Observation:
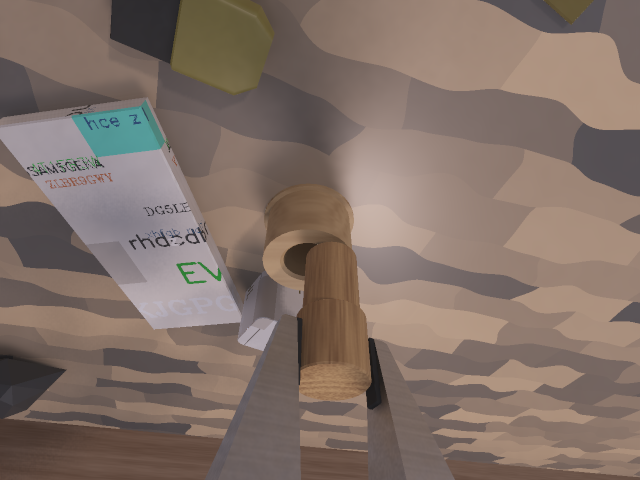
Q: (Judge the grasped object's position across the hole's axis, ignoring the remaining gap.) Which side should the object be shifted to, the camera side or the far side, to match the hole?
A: The far side, 6 mm.

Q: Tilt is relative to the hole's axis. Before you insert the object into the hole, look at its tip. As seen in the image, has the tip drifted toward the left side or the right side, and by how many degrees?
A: The right side, 1.7 degrees

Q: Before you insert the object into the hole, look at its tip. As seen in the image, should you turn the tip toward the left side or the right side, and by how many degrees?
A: The left side, 1.7 degrees

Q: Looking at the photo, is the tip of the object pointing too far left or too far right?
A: It's pointing too far right.

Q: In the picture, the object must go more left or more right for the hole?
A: More left
